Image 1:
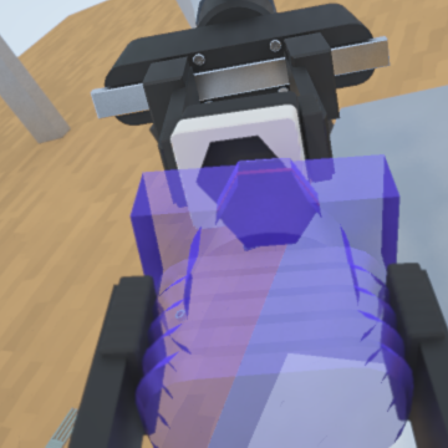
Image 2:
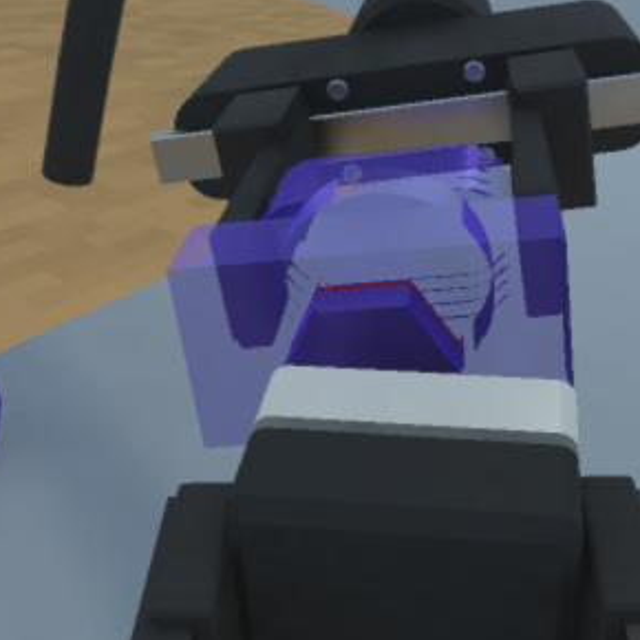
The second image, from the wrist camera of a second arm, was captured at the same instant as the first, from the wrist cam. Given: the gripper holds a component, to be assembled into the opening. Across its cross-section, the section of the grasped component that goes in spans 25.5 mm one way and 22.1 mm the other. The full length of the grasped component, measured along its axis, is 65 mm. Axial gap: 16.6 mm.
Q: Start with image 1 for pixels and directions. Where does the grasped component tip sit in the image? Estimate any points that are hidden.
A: [267, 194]
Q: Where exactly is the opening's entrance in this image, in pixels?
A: [242, 176]
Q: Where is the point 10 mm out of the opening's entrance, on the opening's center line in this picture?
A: [238, 192]
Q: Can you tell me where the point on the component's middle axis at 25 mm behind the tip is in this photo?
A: [270, 259]
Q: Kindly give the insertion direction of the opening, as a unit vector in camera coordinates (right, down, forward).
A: [0.04, -0.41, 0.91]
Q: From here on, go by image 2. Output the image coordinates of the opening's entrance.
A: [422, 475]
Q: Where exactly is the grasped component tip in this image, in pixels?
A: [370, 378]
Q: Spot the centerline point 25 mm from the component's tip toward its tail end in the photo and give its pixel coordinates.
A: [382, 299]
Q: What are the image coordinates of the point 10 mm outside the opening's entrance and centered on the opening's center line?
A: [429, 424]
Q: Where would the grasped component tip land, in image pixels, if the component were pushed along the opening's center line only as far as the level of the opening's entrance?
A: [351, 459]
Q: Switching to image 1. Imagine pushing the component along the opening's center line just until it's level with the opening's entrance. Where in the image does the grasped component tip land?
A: [270, 166]
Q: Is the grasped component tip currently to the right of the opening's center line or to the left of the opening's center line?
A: Right
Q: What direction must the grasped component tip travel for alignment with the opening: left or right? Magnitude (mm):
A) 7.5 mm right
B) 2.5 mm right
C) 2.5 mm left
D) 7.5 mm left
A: D
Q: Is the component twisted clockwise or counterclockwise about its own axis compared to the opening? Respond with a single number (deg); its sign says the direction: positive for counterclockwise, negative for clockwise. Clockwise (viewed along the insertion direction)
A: -6
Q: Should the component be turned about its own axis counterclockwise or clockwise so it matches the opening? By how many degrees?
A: 6° counterclockwise
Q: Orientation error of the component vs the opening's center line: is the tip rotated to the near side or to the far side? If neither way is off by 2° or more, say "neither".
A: Near side
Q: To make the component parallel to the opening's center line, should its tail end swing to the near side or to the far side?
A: Near side
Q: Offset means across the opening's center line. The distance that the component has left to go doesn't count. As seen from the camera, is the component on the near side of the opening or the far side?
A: near
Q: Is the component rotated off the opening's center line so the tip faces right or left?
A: Left
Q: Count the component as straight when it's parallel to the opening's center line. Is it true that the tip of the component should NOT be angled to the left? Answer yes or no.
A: yes
